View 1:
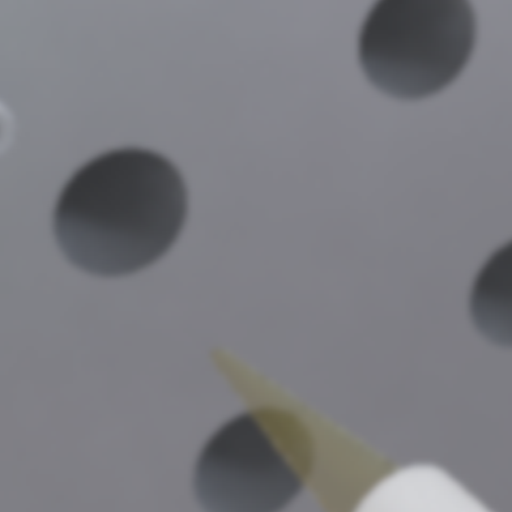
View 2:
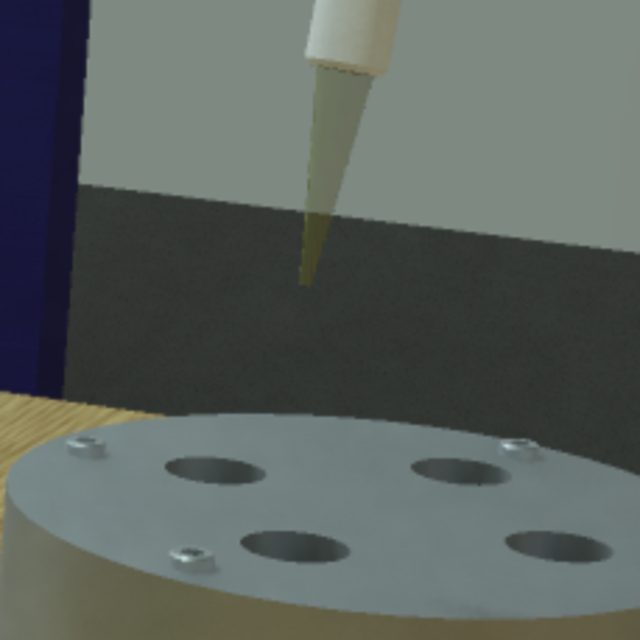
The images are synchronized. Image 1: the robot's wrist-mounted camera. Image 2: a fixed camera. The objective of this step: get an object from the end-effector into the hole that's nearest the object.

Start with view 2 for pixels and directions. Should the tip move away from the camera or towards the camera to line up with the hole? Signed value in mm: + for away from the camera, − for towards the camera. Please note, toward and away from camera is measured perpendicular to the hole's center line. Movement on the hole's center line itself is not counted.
3
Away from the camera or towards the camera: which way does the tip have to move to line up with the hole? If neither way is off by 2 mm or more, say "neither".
Away
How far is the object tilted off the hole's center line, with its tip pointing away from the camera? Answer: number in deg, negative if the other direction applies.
-9.4
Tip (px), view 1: (216, 354)
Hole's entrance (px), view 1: (121, 212)
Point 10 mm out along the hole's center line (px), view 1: (149, 246)
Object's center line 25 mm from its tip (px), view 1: (355, 485)
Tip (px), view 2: (305, 285)
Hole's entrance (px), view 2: (295, 546)
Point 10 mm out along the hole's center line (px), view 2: (301, 480)
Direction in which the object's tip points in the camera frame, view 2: [-0.18, 0.98, 0.06]
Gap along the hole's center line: 40 mm
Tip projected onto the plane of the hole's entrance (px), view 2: (282, 550)
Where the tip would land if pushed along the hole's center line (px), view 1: (98, 203)
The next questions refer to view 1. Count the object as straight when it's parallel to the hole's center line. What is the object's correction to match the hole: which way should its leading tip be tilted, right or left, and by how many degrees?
Right, 9.5 degrees
